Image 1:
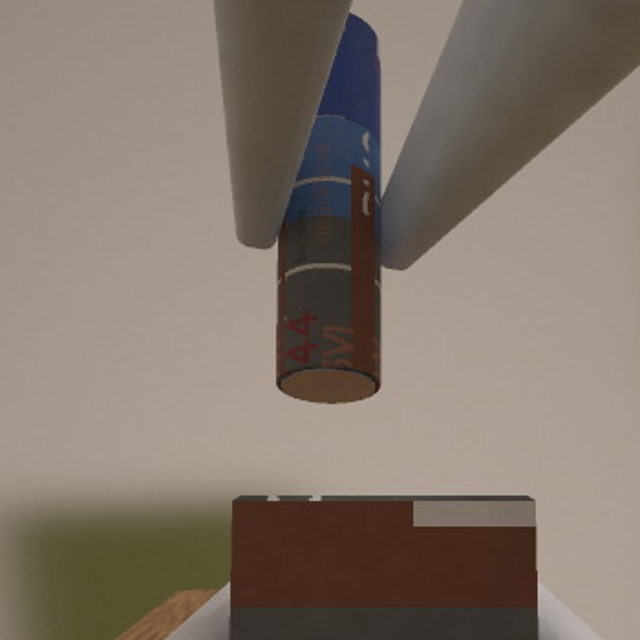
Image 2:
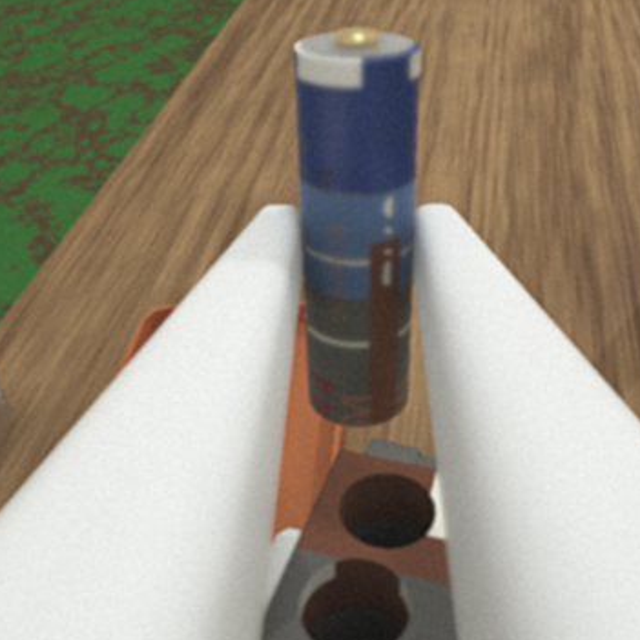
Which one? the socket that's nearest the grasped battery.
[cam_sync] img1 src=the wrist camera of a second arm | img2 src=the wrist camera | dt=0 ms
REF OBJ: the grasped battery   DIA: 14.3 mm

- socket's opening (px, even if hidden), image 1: [361, 541]
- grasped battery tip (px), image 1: [328, 387]
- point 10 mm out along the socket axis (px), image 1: [361, 468]
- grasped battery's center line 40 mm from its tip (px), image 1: [330, 114]
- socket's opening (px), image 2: [387, 508]
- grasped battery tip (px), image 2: [358, 395]
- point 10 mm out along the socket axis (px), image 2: [388, 459]
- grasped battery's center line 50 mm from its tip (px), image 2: [357, 43]
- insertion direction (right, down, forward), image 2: [0.00, 0.90, 0.44]
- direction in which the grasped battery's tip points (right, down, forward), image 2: [0.00, 0.90, 0.44]
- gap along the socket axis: 21.2 mm
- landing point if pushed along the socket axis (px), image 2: [358, 504]
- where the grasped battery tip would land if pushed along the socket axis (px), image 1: [327, 541]
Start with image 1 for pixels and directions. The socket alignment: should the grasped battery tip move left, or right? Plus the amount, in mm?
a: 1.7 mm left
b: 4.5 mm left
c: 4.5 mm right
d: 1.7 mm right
c
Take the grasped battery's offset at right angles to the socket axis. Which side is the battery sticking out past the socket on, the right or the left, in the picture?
left
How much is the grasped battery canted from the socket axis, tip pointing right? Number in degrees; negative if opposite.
0
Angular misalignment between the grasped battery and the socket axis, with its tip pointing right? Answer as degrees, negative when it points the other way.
0
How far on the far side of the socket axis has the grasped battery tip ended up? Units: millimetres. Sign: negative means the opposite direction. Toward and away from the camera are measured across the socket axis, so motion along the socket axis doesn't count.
-0.1
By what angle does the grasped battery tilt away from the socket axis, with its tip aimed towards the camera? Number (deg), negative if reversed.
0
